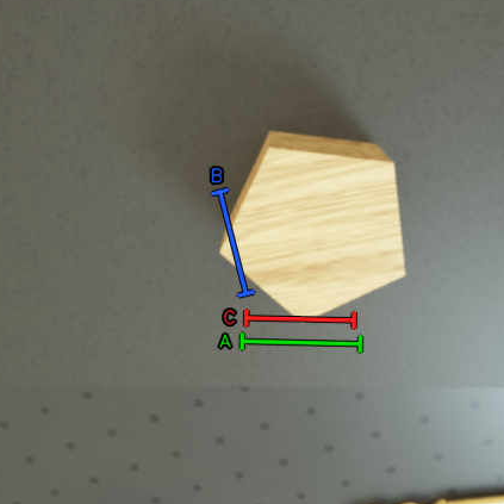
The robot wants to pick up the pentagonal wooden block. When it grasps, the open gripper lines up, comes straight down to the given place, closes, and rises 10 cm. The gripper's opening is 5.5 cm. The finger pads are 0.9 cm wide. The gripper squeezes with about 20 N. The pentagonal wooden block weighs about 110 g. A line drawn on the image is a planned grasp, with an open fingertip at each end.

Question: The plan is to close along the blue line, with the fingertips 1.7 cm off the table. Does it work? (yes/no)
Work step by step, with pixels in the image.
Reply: Open fingertips: (220, 191) and (245, 293)
Way in: clear.
The fingers overlap it by 2.4 cm from their tips.
They only catch its edge, so the first finger pushes it aside.
Answer: no
